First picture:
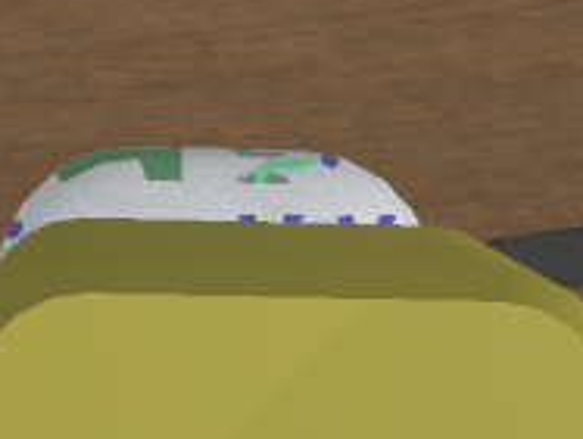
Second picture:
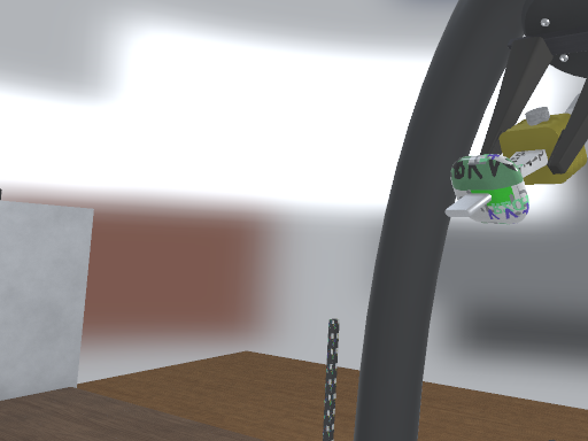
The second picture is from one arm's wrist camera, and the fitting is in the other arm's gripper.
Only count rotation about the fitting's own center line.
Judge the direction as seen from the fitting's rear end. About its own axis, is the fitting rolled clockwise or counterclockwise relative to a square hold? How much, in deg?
clockwise, 5°
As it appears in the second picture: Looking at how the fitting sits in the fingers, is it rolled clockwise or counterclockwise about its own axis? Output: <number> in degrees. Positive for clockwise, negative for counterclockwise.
-5
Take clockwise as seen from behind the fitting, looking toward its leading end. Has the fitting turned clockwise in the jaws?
yes
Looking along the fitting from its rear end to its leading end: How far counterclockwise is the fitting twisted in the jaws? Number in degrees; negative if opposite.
-5
